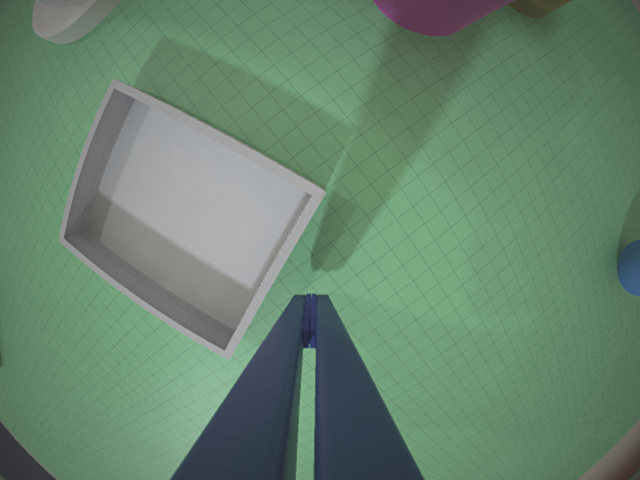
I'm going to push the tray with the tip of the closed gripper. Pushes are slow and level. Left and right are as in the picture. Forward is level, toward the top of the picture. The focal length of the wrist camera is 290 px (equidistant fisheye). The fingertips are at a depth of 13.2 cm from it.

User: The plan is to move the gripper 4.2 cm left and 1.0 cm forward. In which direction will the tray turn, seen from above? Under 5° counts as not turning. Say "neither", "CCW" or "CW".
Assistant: CW

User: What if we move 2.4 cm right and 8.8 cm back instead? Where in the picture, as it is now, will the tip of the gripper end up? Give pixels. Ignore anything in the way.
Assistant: (352, 427)

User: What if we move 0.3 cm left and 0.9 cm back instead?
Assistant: (304, 318)
